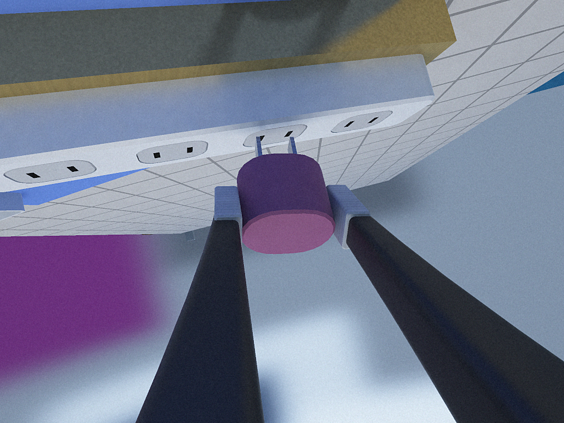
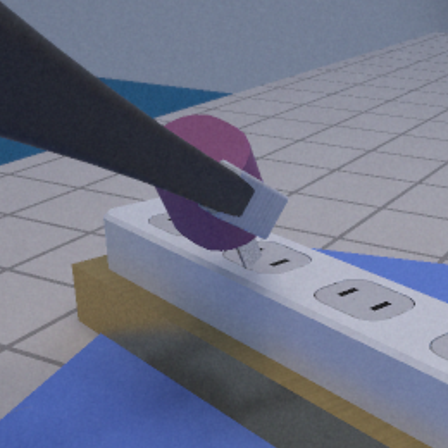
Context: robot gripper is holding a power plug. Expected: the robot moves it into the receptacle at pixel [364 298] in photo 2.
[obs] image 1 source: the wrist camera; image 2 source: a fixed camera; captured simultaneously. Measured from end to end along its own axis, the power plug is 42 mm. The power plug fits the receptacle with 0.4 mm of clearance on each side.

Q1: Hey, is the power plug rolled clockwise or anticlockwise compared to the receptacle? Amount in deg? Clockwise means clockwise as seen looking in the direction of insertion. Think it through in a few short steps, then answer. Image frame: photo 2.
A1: Across its leading end, its midline runs from x=231, y=260 to x=245, y=245
Matched to the receptacle, that would run from x=230, y=259 to x=246, y=246
So it's rolled about 2° anticlockwise
So: 2° anticlockwise
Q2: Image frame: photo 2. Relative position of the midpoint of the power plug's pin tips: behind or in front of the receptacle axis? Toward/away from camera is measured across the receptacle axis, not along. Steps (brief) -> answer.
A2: Photo 2: leading end at x=238, y=252, receptacle at x=364, y=298
Photo 1: leading end at x=274, y=142, receptacle at x=173, y=152
Let g be the gap along the axis, d the offset away from photo 2's camera, and s the offset to the right in photo 2
s ≈ -36.3 mm
In photo 2 it looks 11.8 mm out along the axis: 0.91 g + 0.41 d + 0.03 s = 11.8
In photo 1 it looks 36.8 mm across the axis (right is positive): 0.71 d - 0.7 s = 36.8
Solving: g = 6.9 mm, d = 16.0 mm
So: Behind
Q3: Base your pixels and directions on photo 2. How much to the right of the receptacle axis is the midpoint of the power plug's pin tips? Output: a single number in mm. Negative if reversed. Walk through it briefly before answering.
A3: Leading end at x=238, y=252, receptacle at x=364, y=298
Gap along the axis ≈ 7.1 mm
Pushed straight in, it lands at x=239, y=275
Its miss has a component of 125.1 px to the left
Scale that way ≈ 3.45 px/mm
Offset = 125.1 / 3.45 = 36.3 mm
So: -36.3
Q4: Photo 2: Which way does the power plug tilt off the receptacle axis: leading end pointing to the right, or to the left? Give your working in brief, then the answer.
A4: Leading end at x=238, y=252
10 mm back along its center line: x=229, y=231
If it were straight, that would be at x=237, y=220
The difference has a component of 7.3 px to the left
At about 3.49 px/mm, that's 7.3 / 3.49 = 2.1 mm
Its tail end leans asin(2.1 / 10) = 12° that way, so its leading end points to the right
So: Right
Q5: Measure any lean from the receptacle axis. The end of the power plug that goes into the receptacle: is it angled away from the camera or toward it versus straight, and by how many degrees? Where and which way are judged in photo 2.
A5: Away from the camera, 30°
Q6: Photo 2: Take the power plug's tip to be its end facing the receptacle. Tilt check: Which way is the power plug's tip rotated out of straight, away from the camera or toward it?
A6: The tip is rotated 30° away from the camera.
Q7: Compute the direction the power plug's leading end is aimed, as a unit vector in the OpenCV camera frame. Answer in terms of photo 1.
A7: [-0.12, -0.80, 0.59]
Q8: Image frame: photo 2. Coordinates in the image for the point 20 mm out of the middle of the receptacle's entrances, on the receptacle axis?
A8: x=367, y=231
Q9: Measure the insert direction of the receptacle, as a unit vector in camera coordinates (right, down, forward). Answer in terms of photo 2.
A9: [-0.02, 0.89, 0.46]
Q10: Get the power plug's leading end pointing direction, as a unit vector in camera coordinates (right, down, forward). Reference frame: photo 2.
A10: [0.19, 0.52, 0.83]
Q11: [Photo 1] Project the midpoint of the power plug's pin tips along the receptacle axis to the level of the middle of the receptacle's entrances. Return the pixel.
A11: x=269, y=124
